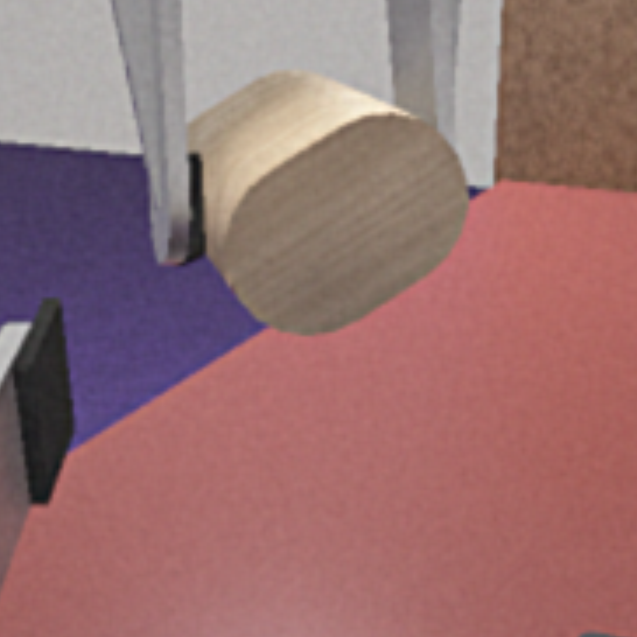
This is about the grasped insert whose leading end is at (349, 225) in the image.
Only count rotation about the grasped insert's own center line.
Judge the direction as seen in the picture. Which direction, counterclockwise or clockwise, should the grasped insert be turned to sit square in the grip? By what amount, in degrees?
Clockwise, 32°

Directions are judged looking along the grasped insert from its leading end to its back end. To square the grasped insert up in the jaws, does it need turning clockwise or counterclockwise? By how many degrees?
Clockwise, 32°

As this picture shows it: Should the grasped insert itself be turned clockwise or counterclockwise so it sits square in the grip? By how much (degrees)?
Clockwise, 32°
